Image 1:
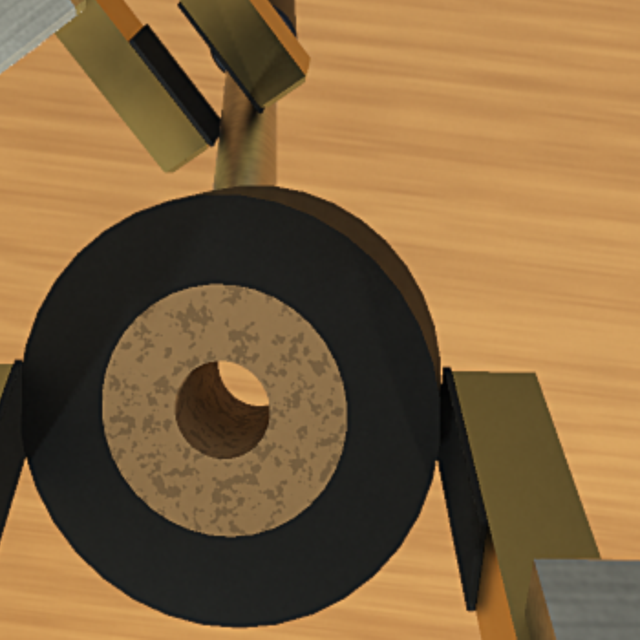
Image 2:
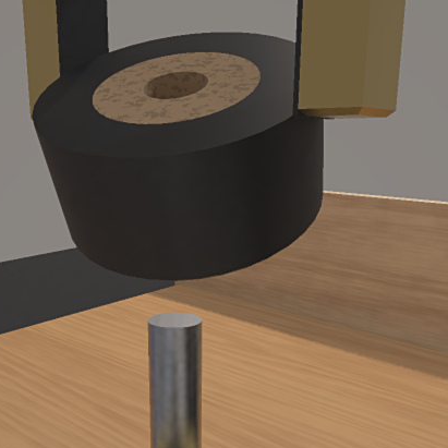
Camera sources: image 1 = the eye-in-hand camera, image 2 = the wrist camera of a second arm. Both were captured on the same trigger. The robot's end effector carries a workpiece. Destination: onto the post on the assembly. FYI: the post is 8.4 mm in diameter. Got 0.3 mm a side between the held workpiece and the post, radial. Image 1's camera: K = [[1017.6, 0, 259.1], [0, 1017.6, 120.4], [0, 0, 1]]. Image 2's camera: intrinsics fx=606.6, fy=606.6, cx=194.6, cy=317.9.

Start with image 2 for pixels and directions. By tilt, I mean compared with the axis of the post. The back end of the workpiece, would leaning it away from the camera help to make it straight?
Yes
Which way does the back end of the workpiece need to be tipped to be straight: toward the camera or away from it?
The back end needs to be tipped away from the camera.
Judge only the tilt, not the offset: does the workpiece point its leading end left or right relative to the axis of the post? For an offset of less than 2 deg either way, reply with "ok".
right
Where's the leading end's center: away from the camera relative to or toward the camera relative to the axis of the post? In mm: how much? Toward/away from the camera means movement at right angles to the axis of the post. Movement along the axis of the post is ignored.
7.3 mm away
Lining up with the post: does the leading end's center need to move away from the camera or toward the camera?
toward
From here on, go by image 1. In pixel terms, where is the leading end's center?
[258, 364]
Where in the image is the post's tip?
[243, 225]
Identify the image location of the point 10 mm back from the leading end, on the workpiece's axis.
[240, 386]
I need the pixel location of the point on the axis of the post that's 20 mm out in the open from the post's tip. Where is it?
[237, 324]
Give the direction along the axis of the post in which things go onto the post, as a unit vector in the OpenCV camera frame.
[0.01, -0.43, 0.90]
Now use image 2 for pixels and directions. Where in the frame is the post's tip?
[174, 319]
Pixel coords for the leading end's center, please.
[194, 203]
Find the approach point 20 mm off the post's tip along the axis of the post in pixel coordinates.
[173, 187]
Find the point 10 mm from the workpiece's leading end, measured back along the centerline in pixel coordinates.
[184, 144]
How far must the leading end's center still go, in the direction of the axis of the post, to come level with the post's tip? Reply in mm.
17.0 mm
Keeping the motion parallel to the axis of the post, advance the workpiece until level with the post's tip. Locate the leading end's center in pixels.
[194, 307]
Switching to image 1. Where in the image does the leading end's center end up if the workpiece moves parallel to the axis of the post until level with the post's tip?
[260, 277]
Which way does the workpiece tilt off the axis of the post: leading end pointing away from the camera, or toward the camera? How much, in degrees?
26 deg away
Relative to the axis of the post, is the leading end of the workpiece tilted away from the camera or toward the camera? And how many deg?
26 deg away
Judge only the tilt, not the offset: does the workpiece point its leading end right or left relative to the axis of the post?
right
